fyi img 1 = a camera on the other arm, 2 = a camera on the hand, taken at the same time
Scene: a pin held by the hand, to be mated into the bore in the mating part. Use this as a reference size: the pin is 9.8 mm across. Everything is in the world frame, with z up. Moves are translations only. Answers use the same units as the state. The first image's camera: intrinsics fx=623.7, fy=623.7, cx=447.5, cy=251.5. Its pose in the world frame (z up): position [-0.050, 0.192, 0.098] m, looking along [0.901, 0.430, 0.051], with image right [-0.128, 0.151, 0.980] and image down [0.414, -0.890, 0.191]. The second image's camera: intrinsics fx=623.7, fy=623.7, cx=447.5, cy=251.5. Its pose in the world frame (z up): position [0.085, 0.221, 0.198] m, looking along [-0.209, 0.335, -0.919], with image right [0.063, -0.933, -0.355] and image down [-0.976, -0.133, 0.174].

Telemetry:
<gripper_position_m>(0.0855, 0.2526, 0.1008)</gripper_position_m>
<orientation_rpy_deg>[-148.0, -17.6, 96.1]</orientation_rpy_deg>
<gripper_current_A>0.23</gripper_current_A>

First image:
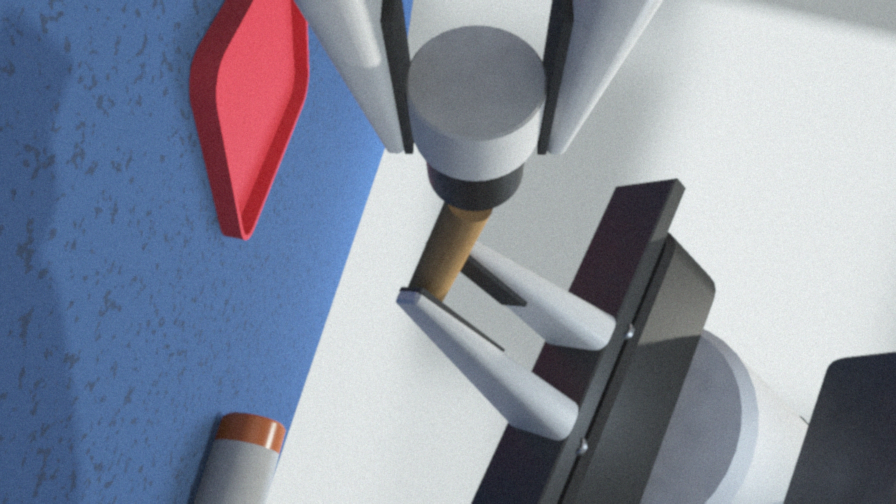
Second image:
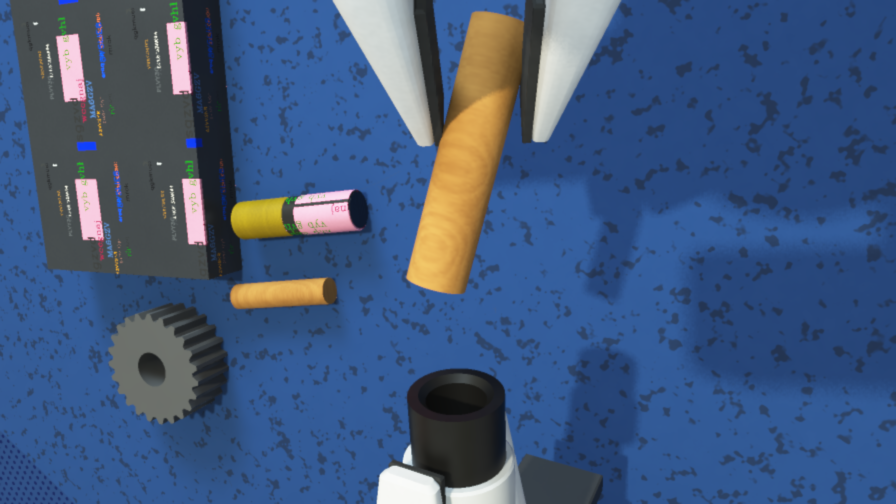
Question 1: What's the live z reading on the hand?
0.1008

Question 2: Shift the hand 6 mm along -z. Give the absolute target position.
(0.0855, 0.2526, 0.0948)

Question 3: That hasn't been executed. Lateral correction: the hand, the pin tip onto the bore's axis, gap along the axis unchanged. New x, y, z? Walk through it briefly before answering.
Now at (0.0855, 0.2526, 0.1008)
Move by (0.0000, -0.0031, 0.0013)
x: 0.0855 + 0.0000 = 0.0855
y: 0.2526 - 0.0031 = 0.2495
z: 0.1008 + 0.0013 = 0.1021
Answer: (0.0855, 0.2495, 0.1021)
